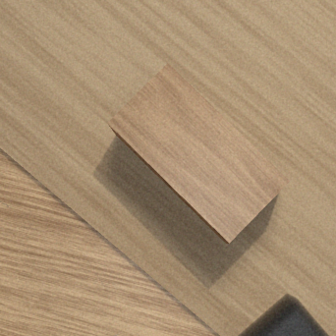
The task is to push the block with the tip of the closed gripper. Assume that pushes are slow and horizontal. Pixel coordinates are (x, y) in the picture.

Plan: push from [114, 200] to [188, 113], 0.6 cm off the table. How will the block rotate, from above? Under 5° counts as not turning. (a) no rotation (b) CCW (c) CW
c
